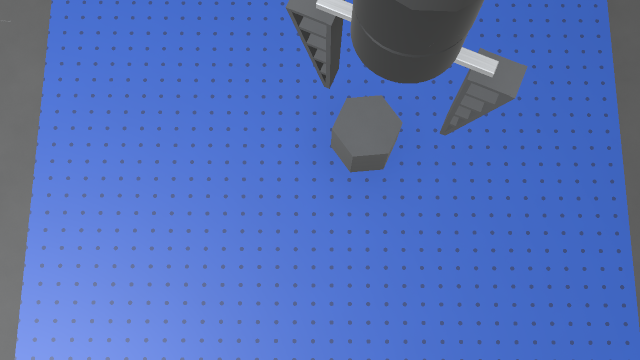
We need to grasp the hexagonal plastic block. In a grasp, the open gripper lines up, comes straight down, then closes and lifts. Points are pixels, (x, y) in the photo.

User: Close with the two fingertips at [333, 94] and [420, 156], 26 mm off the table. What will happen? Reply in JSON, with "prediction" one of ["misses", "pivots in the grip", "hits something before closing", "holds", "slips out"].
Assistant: {"prediction": "holds"}
